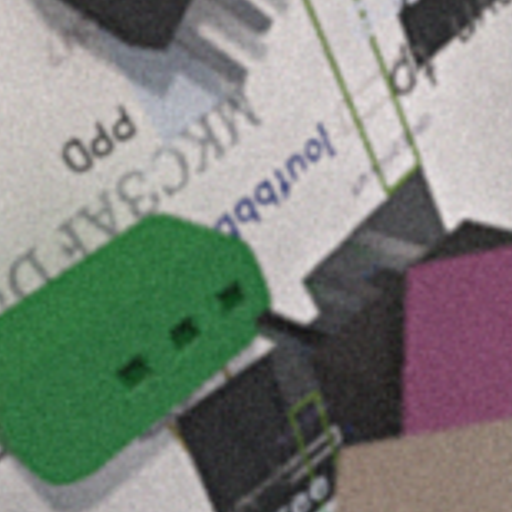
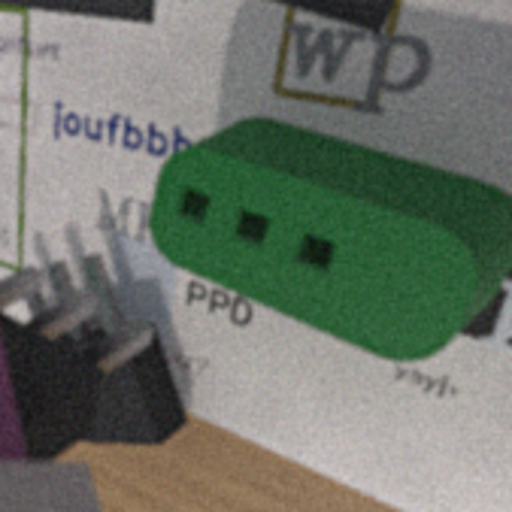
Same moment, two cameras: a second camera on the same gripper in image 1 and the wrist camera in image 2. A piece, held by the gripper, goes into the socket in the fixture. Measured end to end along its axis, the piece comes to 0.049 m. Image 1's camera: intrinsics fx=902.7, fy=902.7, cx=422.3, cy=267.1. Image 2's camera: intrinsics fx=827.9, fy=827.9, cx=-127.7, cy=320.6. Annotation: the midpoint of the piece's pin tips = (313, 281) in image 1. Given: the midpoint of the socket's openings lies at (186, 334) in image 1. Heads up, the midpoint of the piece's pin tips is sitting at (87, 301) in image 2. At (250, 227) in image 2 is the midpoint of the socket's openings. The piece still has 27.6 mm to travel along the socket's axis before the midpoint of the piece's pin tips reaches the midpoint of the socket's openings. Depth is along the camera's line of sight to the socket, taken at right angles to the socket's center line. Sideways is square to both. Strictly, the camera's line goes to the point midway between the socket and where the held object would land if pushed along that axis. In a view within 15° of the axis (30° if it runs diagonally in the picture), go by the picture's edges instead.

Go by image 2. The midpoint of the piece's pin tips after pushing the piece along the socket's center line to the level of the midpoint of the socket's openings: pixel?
(171, 252)
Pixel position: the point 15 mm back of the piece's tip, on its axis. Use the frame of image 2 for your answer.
(34, 333)
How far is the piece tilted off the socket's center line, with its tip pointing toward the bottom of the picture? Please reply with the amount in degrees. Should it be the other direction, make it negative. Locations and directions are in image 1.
0
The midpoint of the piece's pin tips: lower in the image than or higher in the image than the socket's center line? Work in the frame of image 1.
Higher
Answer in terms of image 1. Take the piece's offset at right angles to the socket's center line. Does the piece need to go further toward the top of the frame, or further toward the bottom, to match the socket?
Further toward the bottom
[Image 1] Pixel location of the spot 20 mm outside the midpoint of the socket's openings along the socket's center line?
(250, 365)
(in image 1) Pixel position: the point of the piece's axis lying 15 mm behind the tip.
(373, 302)
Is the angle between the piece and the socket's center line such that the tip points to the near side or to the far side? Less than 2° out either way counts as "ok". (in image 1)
ok
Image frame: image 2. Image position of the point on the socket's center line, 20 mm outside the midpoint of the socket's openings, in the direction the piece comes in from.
(191, 264)
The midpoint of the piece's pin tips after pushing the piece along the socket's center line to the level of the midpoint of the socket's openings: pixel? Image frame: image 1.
(219, 247)
